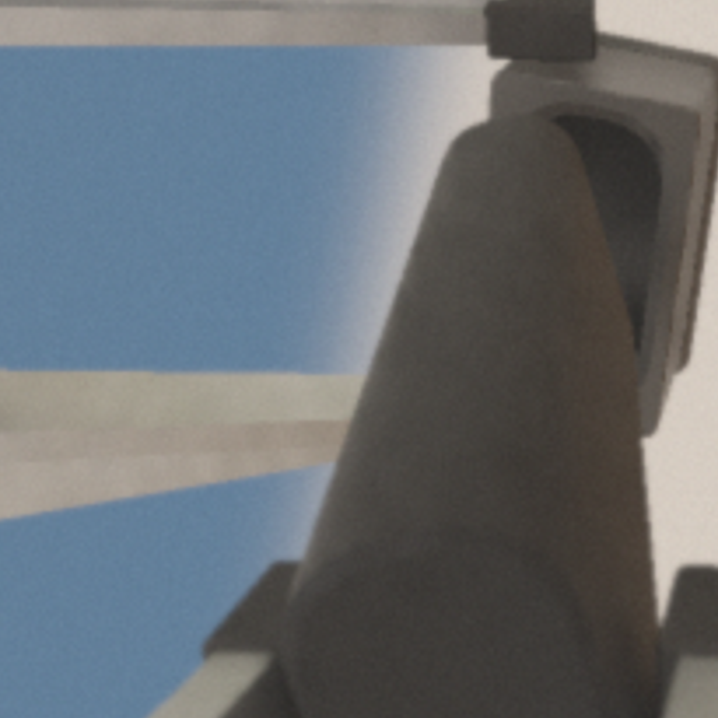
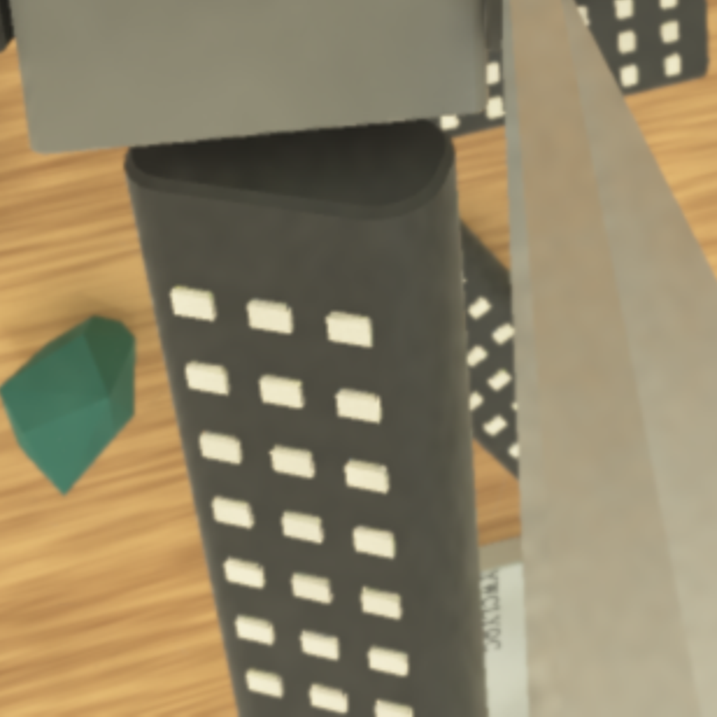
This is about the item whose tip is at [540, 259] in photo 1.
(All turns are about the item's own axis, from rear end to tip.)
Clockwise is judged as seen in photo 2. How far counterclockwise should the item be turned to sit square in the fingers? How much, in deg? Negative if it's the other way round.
13
